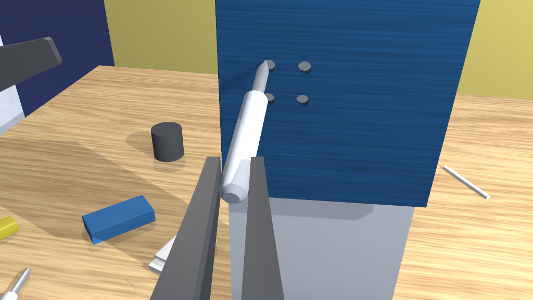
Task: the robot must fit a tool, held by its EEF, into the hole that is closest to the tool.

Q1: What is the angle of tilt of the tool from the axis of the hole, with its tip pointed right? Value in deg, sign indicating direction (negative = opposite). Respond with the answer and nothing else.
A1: 0.2
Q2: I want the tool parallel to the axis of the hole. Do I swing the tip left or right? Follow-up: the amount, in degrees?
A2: left, 0.2 degrees
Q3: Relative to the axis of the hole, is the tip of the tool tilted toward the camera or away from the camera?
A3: toward
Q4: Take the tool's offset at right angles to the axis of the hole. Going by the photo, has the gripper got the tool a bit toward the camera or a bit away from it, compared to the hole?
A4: A bit toward the camera, 2.1 mm.
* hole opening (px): [268, 66]
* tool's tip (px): [265, 60]
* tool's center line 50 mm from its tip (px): [245, 142]
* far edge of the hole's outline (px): [267, 72]
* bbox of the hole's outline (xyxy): [261, 59, 275, 72]
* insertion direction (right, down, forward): [0.08, -0.51, 0.85]
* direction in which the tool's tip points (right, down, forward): [0.13, -0.70, 0.71]
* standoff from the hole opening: 0.2 mm
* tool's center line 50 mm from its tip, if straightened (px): [252, 113]
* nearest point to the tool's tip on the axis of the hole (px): [268, 66]
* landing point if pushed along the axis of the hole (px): [265, 60]
